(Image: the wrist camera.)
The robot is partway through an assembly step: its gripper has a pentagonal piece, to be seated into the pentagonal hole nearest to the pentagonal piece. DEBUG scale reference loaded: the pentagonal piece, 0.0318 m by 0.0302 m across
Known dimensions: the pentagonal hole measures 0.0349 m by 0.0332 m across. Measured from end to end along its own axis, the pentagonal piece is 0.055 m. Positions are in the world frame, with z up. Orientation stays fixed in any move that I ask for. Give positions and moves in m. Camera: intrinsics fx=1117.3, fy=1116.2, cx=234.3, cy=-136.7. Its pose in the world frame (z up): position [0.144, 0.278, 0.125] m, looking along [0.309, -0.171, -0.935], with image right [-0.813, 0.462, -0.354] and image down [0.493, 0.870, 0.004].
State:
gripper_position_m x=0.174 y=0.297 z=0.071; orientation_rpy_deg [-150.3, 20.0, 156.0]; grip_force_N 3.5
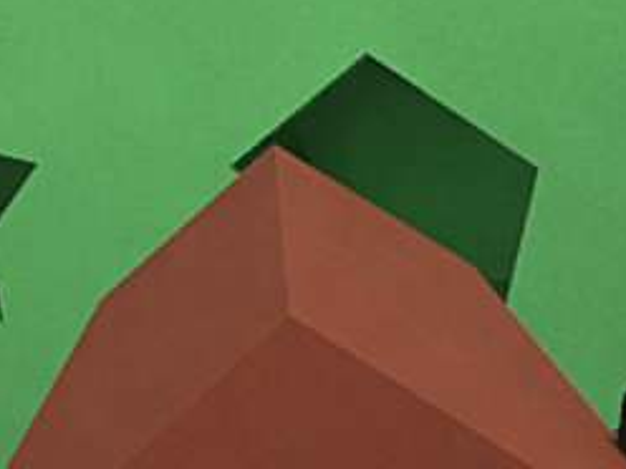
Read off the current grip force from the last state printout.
3.5 N
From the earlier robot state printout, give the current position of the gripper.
x=0.174 y=0.297 z=0.071
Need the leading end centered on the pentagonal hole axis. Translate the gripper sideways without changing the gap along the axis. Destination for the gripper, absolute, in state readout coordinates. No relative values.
x=0.173 y=0.296 z=0.071
